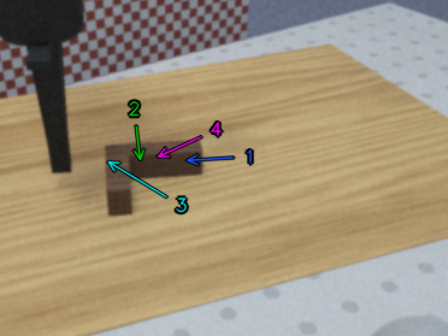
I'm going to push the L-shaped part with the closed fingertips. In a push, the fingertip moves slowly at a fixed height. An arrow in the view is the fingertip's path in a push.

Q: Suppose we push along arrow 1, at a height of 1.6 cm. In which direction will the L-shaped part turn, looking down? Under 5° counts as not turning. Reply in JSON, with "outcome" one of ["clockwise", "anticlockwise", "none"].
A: {"outcome": "none"}
